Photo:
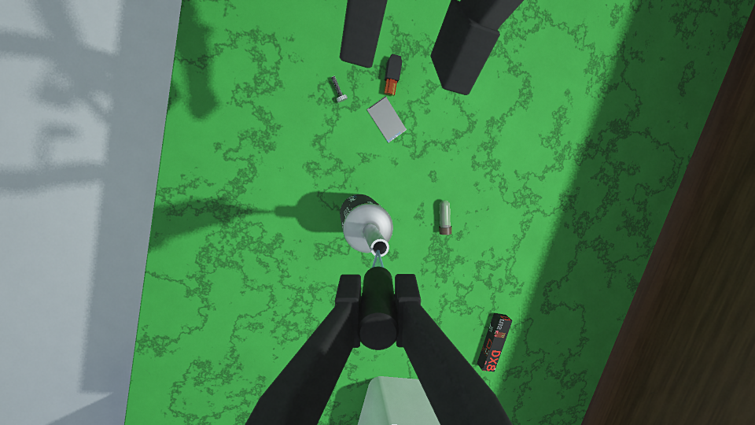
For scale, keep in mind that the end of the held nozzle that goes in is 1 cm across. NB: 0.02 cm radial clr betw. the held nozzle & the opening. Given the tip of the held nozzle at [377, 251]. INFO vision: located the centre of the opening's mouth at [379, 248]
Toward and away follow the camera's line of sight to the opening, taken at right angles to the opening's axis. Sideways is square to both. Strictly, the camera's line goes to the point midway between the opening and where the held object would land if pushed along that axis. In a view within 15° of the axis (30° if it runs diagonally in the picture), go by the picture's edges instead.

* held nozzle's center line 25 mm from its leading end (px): [377, 263]
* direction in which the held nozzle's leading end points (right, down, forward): [-0.02, -0.19, 0.98]
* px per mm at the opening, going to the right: 1.4
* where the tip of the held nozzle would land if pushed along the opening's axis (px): [376, 249]
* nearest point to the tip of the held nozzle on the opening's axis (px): [381, 249]
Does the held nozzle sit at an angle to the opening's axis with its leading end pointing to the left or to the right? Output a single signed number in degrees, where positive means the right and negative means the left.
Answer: 9
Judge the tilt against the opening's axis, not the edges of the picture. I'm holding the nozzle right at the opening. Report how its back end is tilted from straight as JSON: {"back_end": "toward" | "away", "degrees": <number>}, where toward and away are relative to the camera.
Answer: {"back_end": "toward", "degrees": 5}
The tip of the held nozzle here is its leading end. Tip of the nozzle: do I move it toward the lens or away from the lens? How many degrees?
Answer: Toward the lens, 5°
